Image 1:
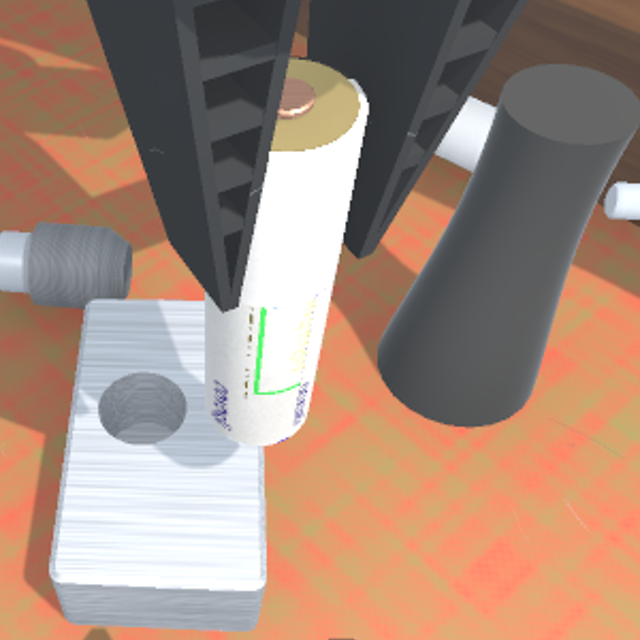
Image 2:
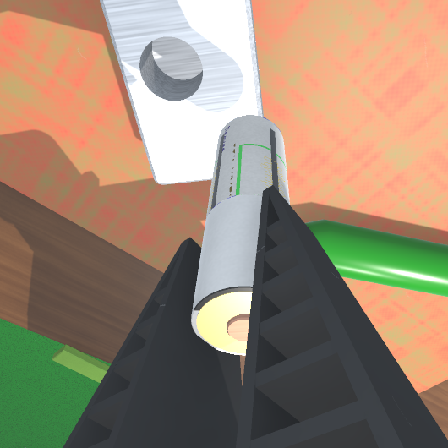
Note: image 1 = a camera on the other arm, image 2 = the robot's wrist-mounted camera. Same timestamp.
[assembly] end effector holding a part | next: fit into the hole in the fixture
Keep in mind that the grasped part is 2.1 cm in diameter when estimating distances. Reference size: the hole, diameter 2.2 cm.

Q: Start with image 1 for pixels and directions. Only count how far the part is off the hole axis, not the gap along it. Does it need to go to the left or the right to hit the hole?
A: left
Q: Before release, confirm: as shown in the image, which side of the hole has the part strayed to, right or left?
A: Right
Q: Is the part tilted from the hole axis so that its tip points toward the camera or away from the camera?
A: Away
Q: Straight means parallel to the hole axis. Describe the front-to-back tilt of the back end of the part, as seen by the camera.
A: Leaning toward the camera
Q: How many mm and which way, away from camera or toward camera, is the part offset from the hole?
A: 18.4 mm toward the camera.
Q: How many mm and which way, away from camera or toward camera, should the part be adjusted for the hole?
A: 18.4 mm away from the camera.
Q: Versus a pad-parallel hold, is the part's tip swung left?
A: No
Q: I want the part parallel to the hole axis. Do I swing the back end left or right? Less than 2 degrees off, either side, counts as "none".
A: none
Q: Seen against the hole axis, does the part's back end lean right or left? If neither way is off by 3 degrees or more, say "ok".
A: ok
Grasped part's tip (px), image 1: [256, 402]
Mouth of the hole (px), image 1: [142, 407]
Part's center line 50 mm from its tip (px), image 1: [274, 218]
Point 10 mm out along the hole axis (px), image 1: [140, 383]
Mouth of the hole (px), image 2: [171, 70]
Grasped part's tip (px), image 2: [250, 145]
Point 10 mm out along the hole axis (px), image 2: [166, 79]
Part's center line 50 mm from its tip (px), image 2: [247, 253]
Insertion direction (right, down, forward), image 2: [0.01, -0.62, 0.79]
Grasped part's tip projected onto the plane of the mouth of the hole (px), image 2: [250, 110]
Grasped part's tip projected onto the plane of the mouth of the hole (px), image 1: [247, 473]
